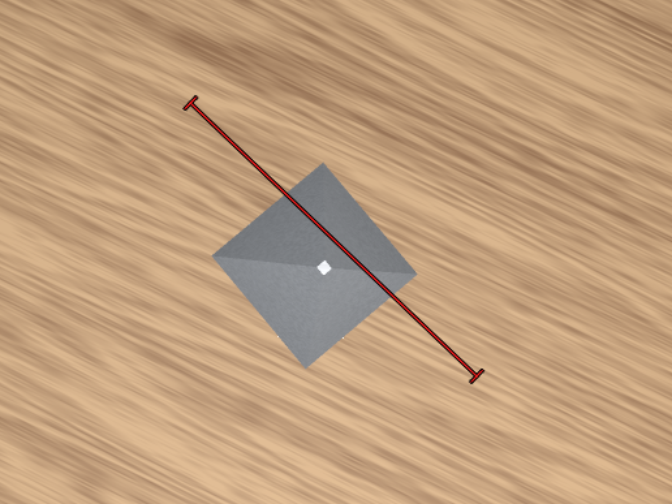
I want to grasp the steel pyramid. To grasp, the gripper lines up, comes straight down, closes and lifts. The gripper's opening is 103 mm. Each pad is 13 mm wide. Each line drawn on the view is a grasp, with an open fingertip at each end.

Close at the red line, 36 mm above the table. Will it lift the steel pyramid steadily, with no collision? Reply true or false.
false
